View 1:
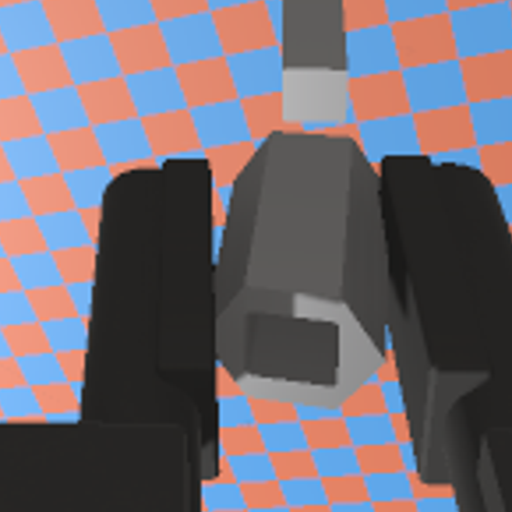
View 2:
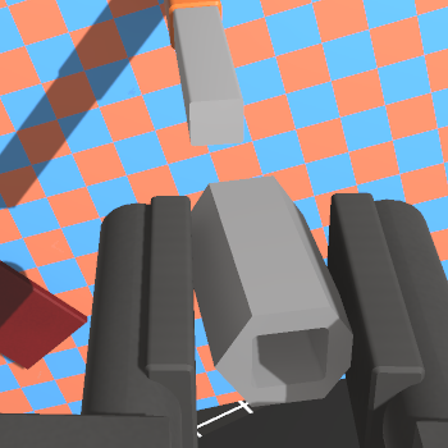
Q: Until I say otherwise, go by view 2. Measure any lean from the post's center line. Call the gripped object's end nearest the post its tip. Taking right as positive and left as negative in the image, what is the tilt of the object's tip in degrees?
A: -5°

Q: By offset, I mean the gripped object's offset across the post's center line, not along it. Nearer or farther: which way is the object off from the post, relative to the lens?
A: Farther
